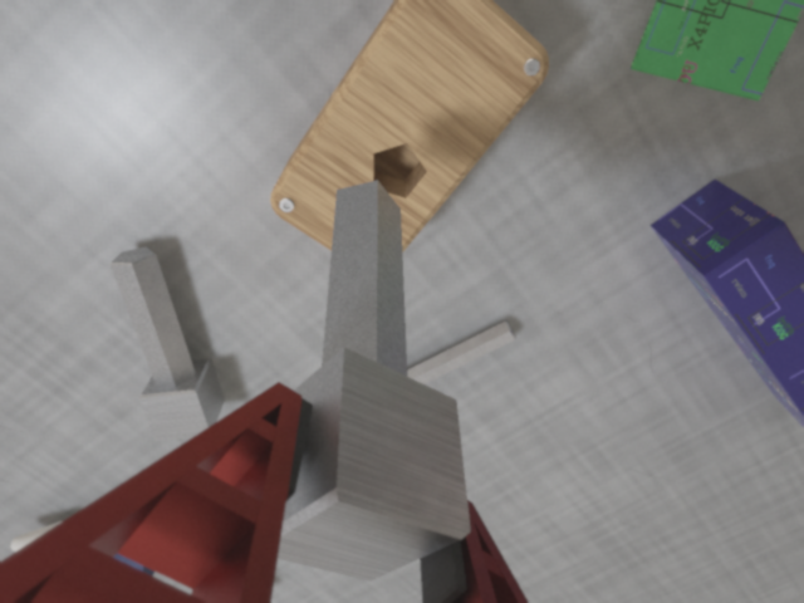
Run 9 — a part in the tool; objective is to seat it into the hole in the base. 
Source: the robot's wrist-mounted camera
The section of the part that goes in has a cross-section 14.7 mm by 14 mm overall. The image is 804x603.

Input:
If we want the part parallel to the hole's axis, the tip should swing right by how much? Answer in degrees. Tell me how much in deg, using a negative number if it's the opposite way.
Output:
1
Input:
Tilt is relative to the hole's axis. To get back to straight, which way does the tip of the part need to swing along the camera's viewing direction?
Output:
Away from the camera
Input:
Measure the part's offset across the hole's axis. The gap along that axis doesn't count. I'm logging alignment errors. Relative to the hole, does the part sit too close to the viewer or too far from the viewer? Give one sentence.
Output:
It sits too close to the viewer.
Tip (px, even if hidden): (365, 206)
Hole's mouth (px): (397, 171)
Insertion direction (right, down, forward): [-0.02, -0.49, 0.87]
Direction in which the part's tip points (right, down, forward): [-0.03, -0.73, 0.69]
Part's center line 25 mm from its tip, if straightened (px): (361, 253)
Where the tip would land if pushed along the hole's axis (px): (369, 160)
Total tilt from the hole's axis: 17°
